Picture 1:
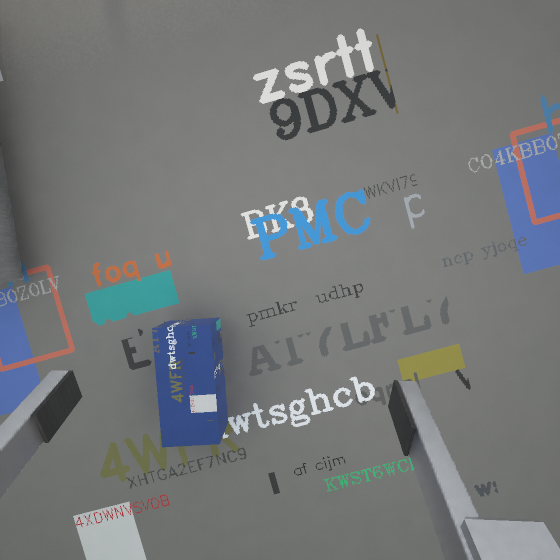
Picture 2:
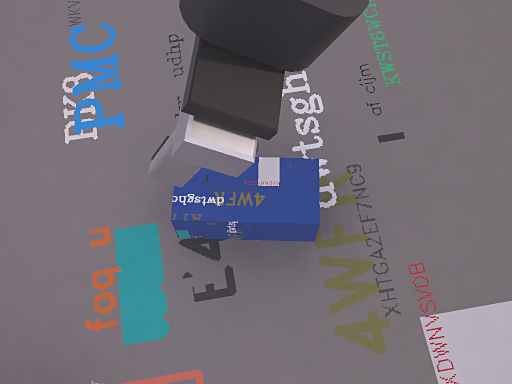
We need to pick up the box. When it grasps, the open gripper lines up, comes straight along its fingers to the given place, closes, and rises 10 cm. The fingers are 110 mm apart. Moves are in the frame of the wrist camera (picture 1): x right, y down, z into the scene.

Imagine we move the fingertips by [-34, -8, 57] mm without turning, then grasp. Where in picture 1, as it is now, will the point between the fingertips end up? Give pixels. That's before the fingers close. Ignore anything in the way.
[182, 337]

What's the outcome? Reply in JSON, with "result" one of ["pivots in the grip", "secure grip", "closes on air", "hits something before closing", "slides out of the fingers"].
{"result": "closes on air"}
